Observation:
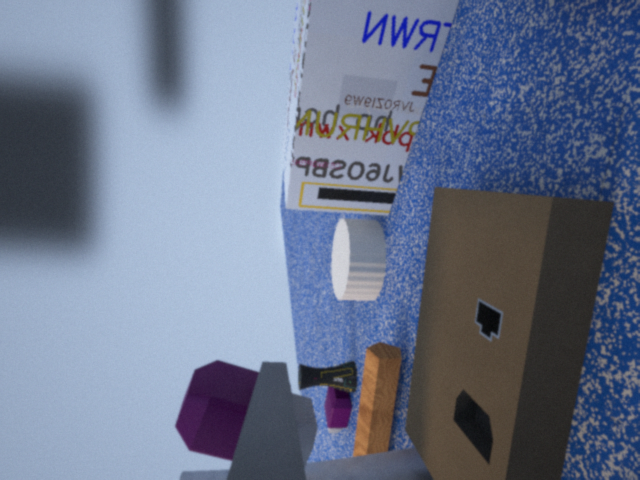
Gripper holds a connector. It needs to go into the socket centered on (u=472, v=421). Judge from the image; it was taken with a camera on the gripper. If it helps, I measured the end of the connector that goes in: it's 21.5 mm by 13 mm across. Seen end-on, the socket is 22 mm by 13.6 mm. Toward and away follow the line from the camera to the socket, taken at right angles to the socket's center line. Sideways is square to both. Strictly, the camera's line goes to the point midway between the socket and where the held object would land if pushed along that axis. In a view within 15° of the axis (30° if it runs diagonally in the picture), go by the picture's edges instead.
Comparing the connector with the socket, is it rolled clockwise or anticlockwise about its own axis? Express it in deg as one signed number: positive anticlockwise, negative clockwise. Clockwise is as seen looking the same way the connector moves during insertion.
-1
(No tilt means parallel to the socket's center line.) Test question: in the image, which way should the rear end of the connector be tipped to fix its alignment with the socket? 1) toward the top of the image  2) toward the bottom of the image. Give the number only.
2
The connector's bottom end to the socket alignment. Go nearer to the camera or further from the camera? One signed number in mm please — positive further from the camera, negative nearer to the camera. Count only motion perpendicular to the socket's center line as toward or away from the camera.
-13.6
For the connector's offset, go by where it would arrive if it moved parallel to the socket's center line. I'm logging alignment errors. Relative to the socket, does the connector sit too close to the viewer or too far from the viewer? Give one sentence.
It sits too far from the viewer.
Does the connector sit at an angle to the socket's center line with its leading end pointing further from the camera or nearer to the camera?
Further
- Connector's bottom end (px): (307, 429)
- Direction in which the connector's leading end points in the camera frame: [0.91, 0.35, 0.21]
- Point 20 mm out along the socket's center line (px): (413, 423)
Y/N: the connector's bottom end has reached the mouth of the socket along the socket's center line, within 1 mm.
No
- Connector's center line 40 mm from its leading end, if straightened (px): (179, 433)
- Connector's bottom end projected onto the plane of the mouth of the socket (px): (452, 424)
